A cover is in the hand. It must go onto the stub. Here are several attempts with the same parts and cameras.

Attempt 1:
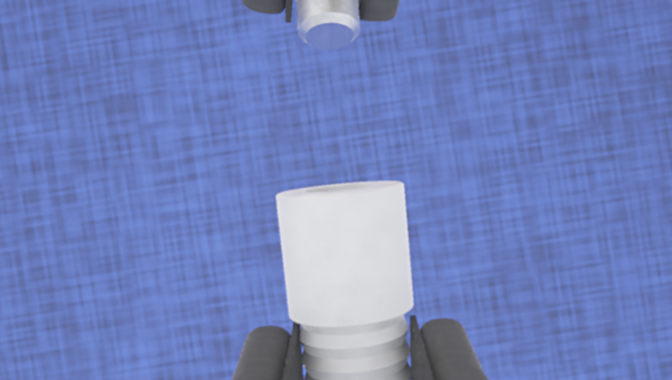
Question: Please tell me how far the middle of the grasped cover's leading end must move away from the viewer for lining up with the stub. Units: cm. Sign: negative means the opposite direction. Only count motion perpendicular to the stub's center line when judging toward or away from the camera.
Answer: 0.15
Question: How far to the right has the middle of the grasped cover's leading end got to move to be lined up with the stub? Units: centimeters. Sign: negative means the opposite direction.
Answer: 0.00

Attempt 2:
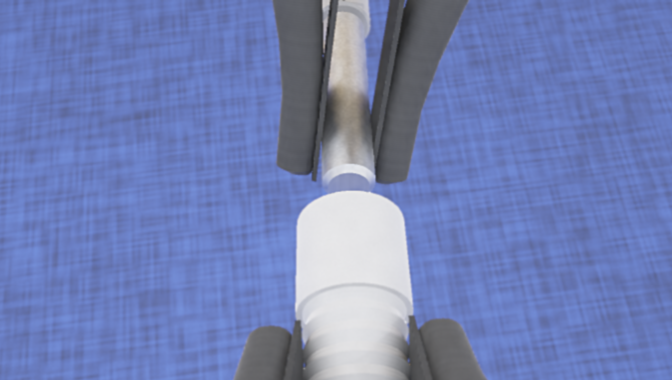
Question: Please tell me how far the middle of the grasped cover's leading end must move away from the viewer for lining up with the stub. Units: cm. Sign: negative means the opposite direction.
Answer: 0.00
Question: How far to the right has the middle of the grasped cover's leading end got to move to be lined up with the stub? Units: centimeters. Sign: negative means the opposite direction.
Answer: 0.00

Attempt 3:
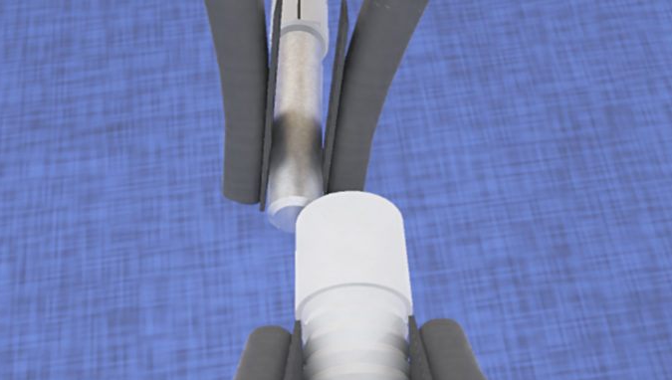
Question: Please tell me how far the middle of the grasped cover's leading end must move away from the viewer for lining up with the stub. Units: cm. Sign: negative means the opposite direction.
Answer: -0.12
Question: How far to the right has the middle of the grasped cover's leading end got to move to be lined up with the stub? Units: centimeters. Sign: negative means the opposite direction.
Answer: -1.04

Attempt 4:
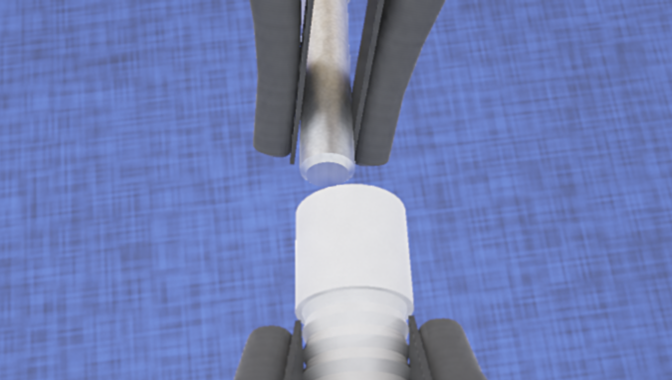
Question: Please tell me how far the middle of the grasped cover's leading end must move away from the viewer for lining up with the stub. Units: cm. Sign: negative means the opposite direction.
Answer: 0.00
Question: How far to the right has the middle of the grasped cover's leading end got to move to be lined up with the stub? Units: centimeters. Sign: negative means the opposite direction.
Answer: -0.42

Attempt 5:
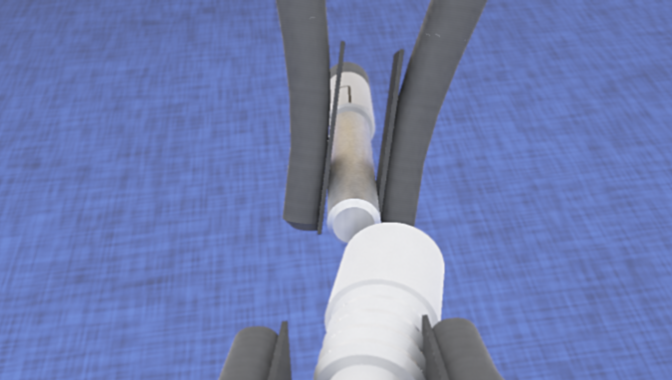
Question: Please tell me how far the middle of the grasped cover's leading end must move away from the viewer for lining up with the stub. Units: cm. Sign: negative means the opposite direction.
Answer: -0.85
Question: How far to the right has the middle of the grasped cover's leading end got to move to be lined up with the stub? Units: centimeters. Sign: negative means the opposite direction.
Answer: -0.71
